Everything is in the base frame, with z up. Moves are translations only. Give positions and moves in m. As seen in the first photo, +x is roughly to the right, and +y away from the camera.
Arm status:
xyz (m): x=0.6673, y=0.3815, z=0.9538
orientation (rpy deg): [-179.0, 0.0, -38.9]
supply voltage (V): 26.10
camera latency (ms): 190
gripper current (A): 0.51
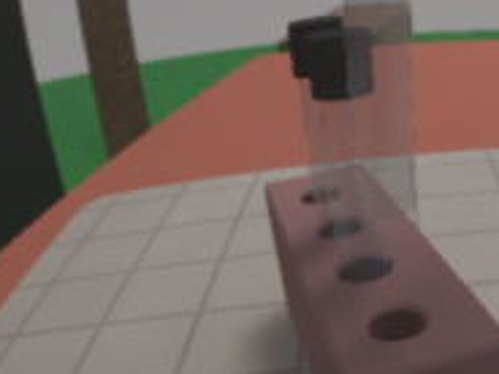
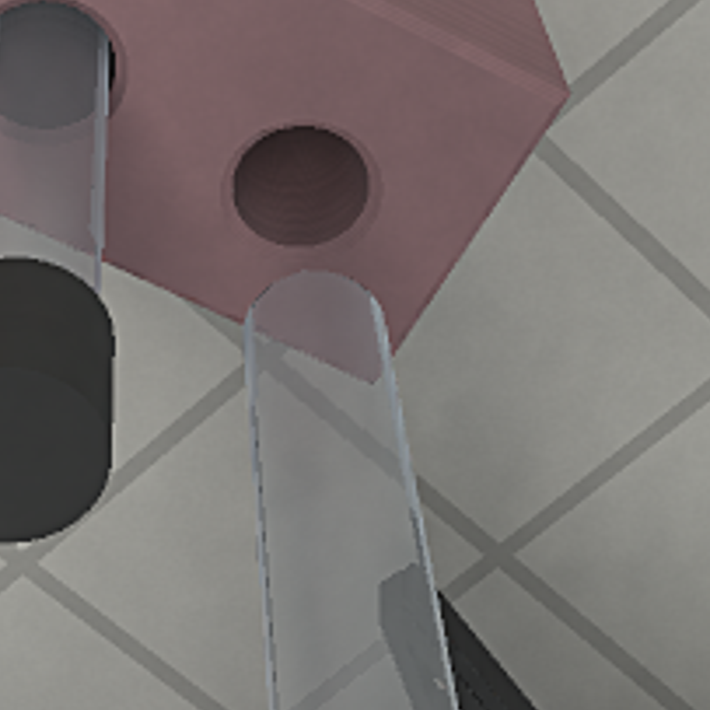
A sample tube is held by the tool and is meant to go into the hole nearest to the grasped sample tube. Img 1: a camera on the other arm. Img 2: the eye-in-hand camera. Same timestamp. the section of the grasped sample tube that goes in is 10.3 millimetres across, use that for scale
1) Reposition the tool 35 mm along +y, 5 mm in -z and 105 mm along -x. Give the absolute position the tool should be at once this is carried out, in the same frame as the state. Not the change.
x=0.5623, y=0.4165, z=0.9488
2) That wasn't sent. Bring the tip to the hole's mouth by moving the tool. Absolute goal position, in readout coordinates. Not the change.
x=0.6668, y=0.3799, z=0.9312
